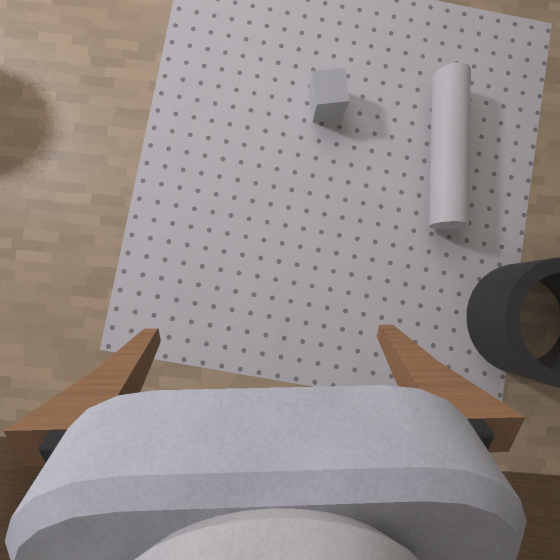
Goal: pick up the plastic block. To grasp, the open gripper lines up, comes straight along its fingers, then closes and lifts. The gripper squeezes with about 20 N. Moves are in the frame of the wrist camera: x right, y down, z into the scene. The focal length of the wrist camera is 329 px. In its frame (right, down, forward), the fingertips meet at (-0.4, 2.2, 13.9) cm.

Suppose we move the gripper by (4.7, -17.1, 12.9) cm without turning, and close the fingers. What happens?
The fingers miss it, and close on air.
